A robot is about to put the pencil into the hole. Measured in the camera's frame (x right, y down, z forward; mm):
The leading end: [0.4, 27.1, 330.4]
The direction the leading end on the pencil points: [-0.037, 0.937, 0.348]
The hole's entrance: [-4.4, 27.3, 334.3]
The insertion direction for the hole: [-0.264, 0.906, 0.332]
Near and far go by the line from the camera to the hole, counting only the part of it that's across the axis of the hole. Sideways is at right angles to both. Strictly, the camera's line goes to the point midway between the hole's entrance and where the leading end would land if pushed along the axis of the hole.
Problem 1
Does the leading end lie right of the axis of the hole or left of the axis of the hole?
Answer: right
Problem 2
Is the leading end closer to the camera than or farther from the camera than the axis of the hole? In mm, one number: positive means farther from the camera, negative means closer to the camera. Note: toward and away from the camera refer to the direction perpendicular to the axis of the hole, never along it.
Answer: -3.1
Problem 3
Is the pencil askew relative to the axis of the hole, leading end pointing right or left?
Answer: right
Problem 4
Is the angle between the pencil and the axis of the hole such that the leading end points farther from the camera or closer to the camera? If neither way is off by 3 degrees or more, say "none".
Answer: none
